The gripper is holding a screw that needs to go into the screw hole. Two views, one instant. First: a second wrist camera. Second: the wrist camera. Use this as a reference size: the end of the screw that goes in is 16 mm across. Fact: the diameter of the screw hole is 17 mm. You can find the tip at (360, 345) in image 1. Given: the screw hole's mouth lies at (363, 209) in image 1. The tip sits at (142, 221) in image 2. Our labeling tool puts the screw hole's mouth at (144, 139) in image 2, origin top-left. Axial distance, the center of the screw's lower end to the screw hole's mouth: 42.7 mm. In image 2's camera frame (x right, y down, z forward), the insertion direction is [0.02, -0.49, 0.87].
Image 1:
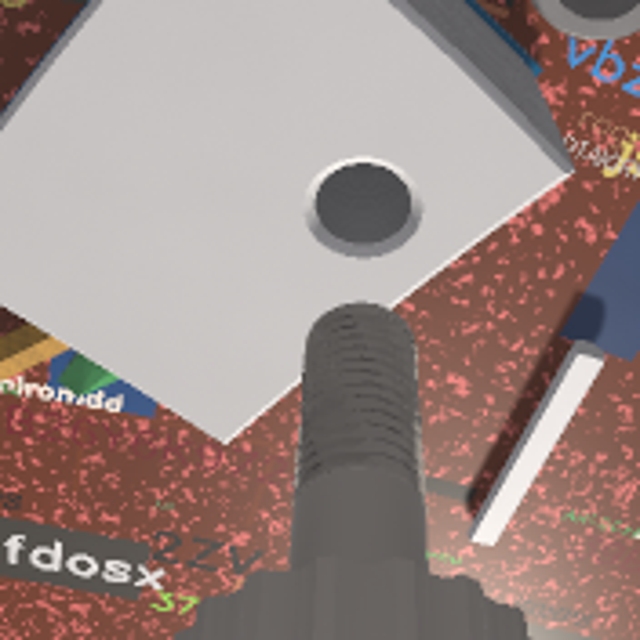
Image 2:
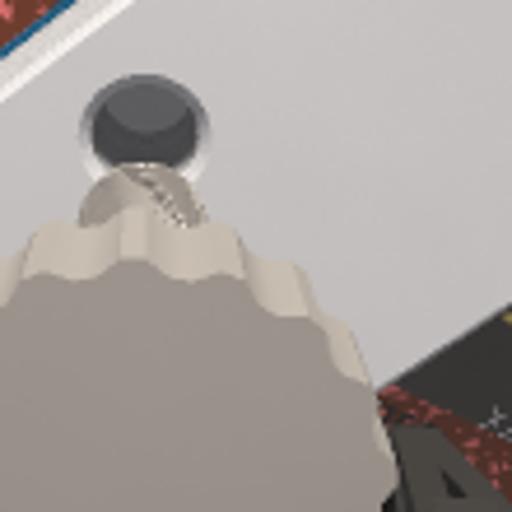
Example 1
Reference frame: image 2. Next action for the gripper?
It's lined up and straight, so slide it straight in.
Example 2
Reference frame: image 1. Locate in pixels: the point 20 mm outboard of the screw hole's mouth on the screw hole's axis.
(363, 264)
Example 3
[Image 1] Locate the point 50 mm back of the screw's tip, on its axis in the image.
(358, 622)
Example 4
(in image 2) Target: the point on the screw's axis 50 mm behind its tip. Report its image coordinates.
(136, 397)
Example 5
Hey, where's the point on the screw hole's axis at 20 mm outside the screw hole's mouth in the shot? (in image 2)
(143, 172)
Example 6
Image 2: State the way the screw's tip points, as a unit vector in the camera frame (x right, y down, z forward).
[0.01, -0.48, 0.87]
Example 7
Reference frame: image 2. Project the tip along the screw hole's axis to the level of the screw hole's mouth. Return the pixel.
(146, 139)
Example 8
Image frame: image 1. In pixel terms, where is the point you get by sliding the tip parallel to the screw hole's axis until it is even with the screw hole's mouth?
(361, 209)
